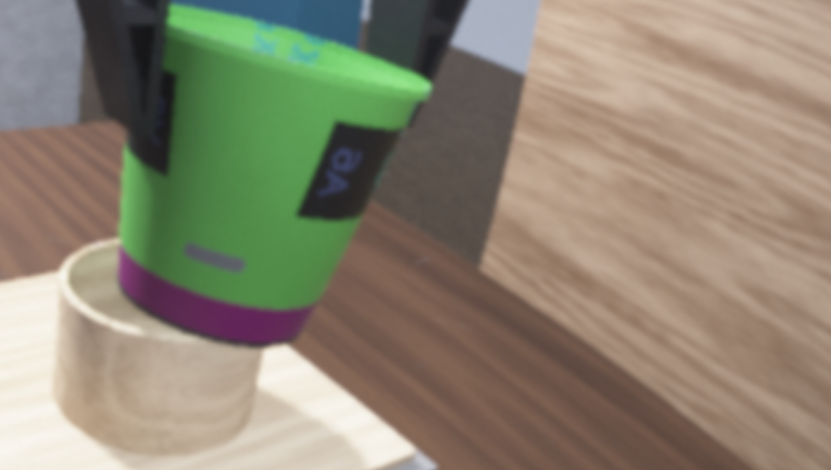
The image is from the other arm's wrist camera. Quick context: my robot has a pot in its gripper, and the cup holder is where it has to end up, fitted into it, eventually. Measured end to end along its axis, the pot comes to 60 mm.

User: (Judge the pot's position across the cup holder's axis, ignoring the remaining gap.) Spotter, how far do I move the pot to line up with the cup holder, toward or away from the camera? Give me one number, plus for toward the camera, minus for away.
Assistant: -13 mm

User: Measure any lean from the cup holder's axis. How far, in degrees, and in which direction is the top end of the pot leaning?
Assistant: 6.8° to the right

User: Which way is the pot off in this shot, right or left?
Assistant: It's off to the right.

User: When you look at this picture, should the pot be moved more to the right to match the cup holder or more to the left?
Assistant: left

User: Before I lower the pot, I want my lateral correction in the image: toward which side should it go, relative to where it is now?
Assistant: The left.

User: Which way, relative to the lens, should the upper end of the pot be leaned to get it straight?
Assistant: Toward the lens

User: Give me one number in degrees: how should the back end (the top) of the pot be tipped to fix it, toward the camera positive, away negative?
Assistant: +5.2°

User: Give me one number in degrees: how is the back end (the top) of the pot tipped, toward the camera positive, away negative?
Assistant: -5.2°
